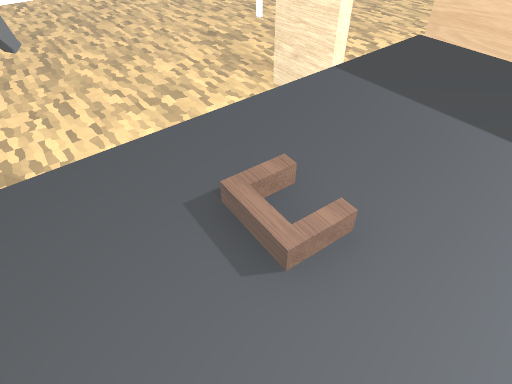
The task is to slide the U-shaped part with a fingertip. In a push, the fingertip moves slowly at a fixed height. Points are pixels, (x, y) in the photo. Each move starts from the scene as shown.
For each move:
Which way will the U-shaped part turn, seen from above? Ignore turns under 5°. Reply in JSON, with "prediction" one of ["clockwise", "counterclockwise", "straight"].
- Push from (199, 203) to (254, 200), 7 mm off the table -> {"prediction": "clockwise"}
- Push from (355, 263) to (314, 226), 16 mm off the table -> {"prediction": "straight"}
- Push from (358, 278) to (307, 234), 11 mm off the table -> {"prediction": "straight"}
